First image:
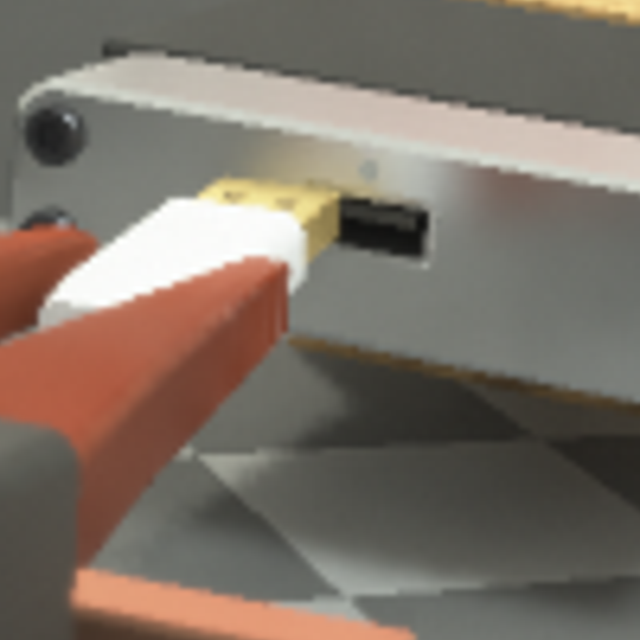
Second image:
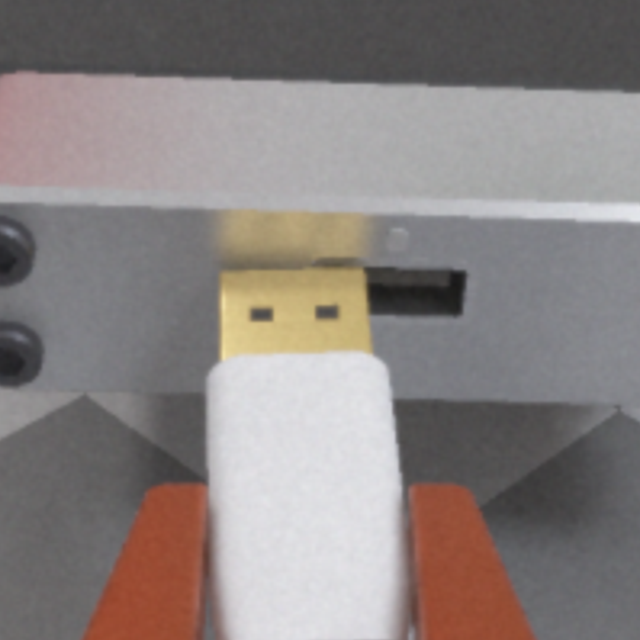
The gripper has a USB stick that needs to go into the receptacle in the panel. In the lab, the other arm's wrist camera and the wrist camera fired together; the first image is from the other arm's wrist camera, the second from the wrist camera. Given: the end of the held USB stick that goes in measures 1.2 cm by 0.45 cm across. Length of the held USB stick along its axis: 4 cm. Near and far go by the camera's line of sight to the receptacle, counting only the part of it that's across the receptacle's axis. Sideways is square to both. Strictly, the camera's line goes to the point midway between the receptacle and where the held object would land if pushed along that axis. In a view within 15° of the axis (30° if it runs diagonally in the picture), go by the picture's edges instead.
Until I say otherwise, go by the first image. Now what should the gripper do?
Tilt the USB stick's tail end 6° up in the image, pivoting on its tip. Twist it 2° clockwise, as seen from its tail end. Move the USB stick 5.1 mm down in the image and 6.8 mm toward the camera. Then push it straight in.
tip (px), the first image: [281, 206]
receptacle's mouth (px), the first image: [365, 224]
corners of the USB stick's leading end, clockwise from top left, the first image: [222, 176], [340, 191], [340, 236], [223, 220]
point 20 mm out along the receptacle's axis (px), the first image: [282, 267]
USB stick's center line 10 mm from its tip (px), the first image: [242, 237]
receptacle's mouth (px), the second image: [392, 291]
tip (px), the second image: [291, 288]
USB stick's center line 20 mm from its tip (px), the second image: [302, 460]
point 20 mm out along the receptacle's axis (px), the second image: [404, 442]
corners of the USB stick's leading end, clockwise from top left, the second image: [219, 269], [363, 265], [362, 306], [221, 311]
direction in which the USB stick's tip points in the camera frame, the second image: [-0.05, -0.74, 0.67]
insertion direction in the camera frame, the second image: [-0.01, -0.67, 0.74]
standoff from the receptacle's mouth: 0.6 mm
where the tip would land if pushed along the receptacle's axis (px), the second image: [291, 284]
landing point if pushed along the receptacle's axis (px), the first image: [283, 205]
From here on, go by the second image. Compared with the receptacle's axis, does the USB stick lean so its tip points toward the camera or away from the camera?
toward
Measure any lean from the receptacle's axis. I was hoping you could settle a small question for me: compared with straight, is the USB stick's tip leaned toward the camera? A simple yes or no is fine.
Yes
